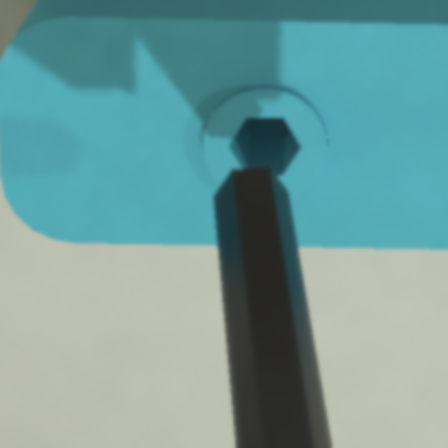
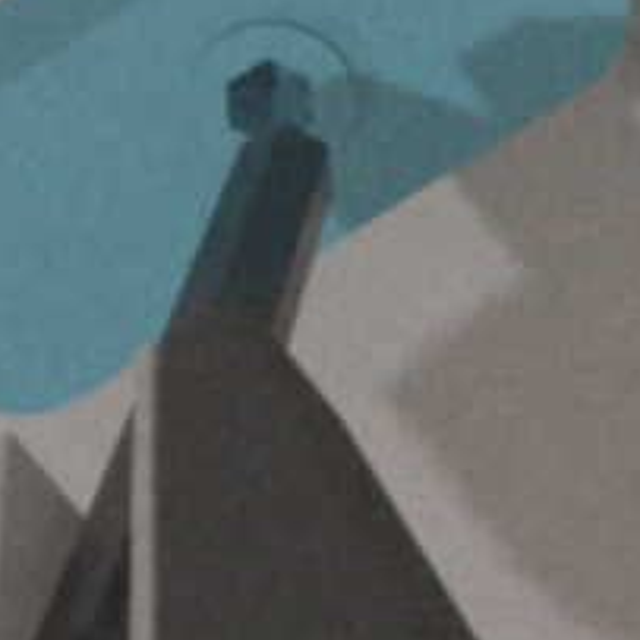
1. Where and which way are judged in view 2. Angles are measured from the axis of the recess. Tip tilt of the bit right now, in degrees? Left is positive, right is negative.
-12.5°
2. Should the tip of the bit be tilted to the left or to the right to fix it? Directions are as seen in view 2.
The tip should be tilted to the left.
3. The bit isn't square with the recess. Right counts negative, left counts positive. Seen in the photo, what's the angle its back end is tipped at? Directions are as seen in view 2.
12.5°
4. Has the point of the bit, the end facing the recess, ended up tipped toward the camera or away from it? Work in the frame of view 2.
Away from it
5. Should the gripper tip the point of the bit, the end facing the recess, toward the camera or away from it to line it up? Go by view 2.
Toward the camera
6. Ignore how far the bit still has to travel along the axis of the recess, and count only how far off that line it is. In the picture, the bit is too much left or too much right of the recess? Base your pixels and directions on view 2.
Too much right
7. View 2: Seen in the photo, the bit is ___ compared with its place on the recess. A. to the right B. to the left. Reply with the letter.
A
